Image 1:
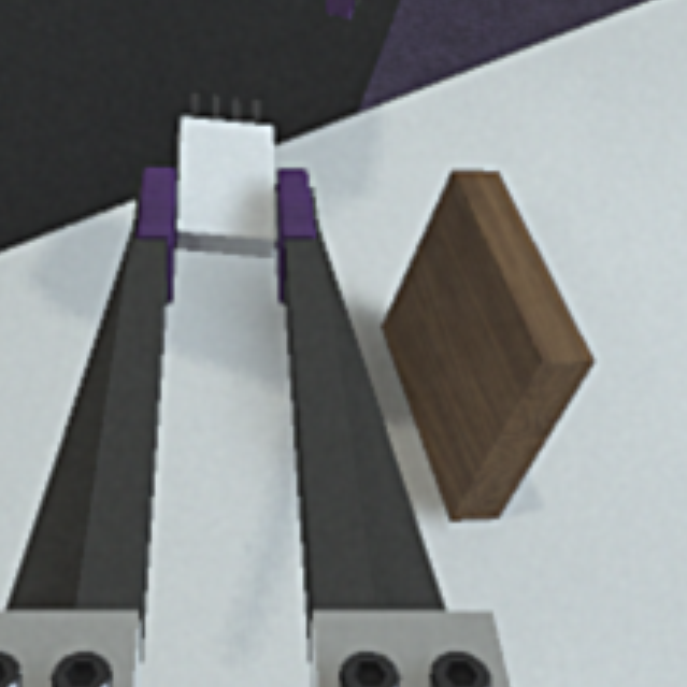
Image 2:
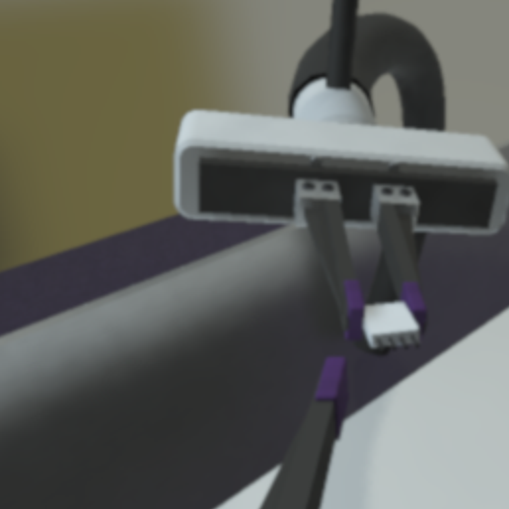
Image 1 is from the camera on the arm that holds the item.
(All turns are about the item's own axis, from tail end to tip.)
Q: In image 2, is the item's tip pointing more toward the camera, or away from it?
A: Toward

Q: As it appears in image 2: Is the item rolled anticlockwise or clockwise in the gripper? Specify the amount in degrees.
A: Anticlockwise, 7.8°

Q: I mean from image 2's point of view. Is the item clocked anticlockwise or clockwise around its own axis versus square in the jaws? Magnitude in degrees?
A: Anticlockwise, 7.8°

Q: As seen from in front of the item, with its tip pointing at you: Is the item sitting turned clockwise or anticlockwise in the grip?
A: Anticlockwise
